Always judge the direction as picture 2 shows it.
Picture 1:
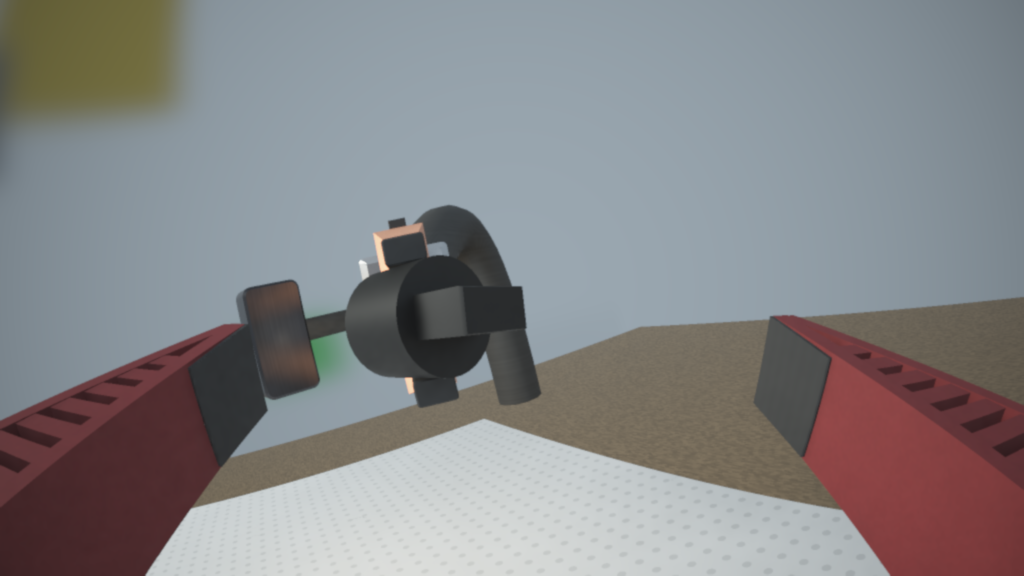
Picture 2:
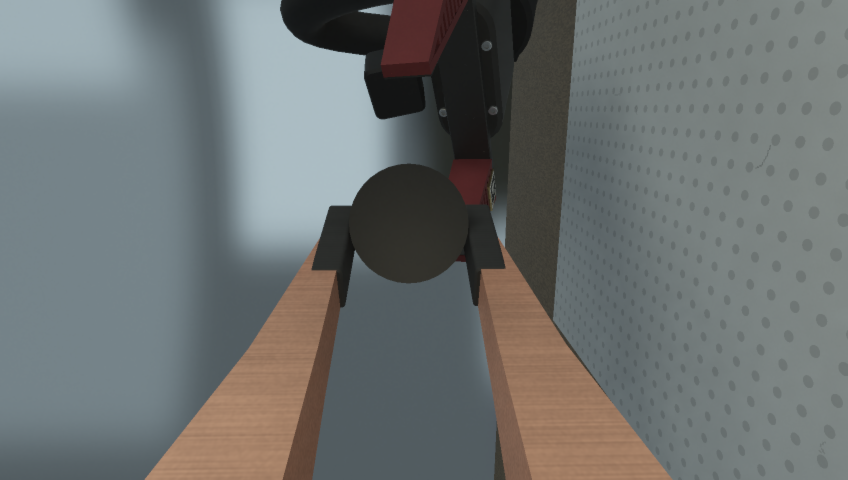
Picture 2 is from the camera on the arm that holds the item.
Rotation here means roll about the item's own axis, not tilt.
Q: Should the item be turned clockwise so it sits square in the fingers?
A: Yes
